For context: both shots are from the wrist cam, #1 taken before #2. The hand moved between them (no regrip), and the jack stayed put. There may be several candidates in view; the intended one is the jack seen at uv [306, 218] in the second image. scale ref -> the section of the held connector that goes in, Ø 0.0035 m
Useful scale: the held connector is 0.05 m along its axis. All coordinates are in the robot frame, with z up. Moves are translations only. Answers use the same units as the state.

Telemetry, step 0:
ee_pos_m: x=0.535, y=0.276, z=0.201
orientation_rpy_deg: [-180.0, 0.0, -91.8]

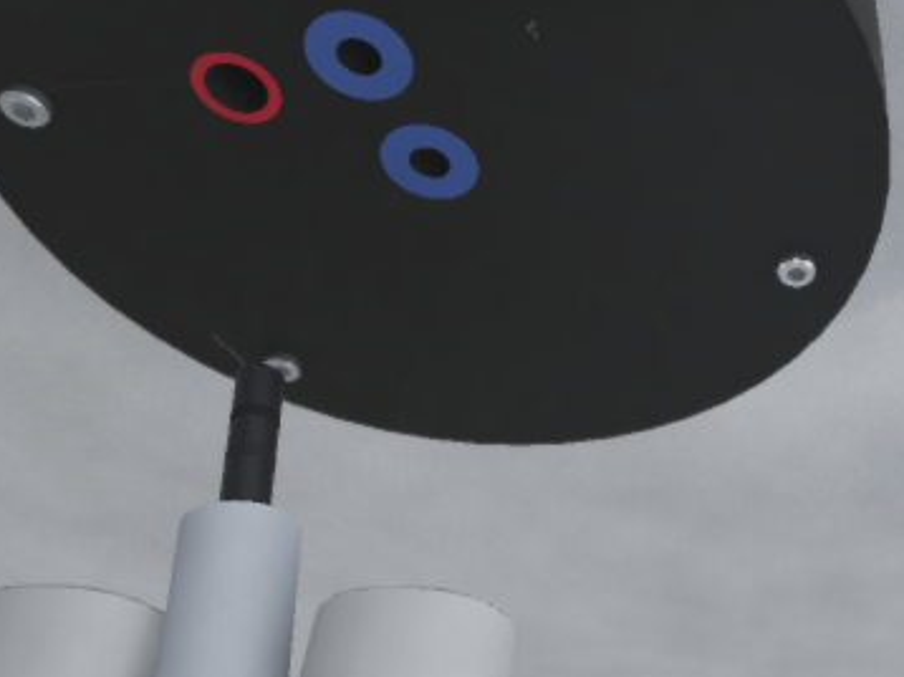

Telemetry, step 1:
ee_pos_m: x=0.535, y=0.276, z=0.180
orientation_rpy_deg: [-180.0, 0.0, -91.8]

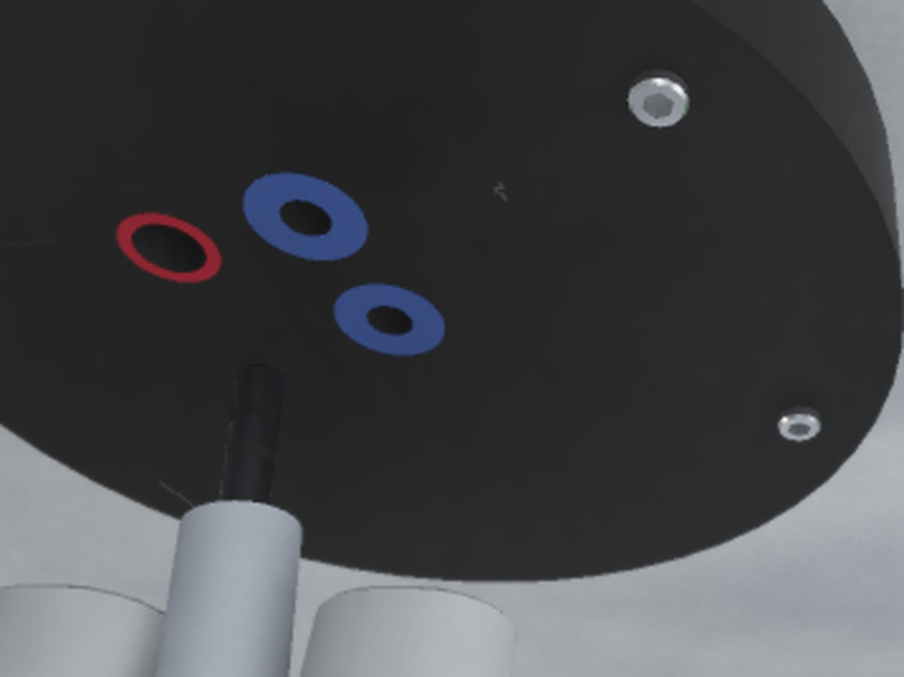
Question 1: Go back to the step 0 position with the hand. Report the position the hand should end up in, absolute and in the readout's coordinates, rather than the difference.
x=0.535, y=0.276, z=0.201
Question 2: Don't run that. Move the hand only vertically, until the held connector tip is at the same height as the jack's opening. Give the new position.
x=0.535, y=0.276, z=0.168
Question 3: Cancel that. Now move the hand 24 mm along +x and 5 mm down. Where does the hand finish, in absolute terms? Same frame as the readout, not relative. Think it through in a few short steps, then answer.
Now at x=0.535, y=0.276, z=0.180
Move by x=0.024, y=0.000, z=-0.005
x: 0.535 + 0.024 = 0.559
y: 0.276 + 0.000 = 0.276
z: 0.180 - 0.005 = 0.175
=> x=0.559, y=0.276, z=0.175
